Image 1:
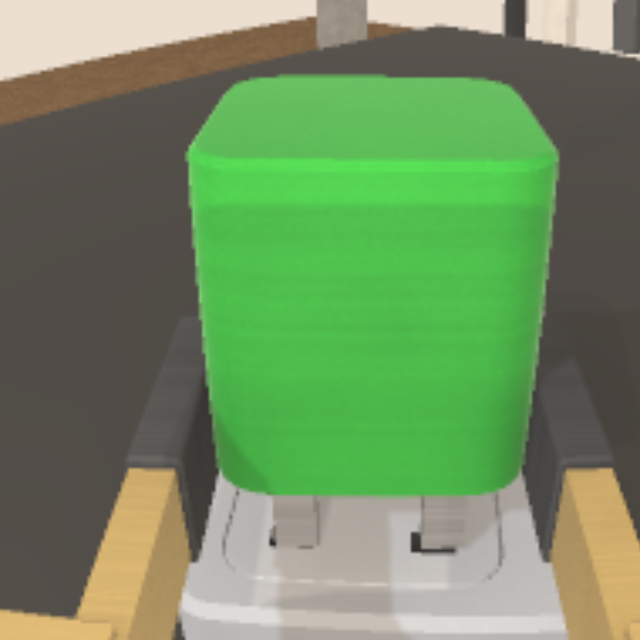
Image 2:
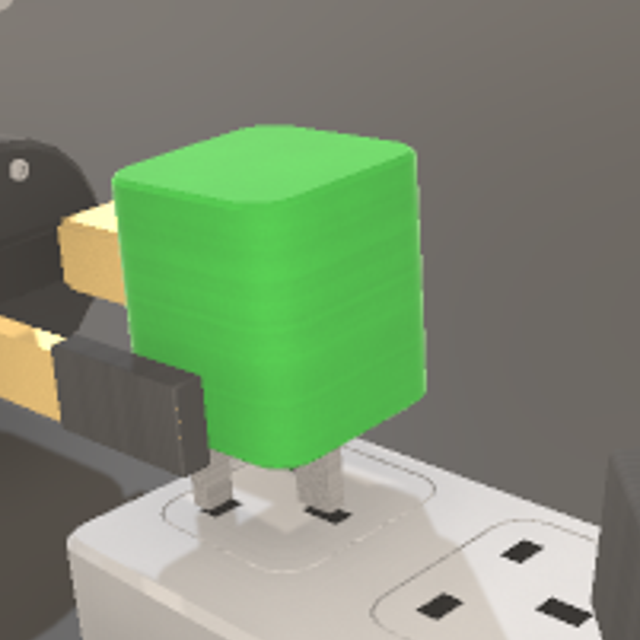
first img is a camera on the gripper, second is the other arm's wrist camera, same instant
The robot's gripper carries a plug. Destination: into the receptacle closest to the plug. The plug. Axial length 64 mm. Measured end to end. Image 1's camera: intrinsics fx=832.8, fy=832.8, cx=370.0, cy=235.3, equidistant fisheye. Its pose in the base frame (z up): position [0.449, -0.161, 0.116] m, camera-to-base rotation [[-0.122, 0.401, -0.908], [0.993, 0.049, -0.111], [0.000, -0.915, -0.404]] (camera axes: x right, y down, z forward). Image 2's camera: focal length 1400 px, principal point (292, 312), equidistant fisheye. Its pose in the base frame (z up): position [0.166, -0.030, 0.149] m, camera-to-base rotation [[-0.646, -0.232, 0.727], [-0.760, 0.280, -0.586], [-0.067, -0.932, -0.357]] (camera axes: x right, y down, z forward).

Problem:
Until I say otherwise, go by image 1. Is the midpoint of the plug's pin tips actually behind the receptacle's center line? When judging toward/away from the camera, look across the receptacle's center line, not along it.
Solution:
No
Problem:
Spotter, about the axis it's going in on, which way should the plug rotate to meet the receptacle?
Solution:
Clockwise
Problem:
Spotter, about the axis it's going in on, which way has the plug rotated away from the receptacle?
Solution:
Counterclockwise
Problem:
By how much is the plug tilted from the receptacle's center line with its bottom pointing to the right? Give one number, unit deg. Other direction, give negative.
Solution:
-0.4
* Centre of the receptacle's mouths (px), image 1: (366, 500)
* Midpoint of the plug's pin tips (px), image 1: (369, 501)
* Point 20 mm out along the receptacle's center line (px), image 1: (365, 403)
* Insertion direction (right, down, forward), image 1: [0.00, 0.91, 0.40]
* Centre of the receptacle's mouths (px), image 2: (298, 500)
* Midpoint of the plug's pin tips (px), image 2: (291, 493)
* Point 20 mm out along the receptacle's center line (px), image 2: (291, 403)
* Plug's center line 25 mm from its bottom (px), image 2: (281, 372)
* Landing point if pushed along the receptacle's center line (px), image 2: (291, 499)
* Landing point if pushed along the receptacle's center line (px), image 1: (369, 506)
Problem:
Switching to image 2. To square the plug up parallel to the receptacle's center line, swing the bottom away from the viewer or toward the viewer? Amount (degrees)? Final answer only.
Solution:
0.3° toward
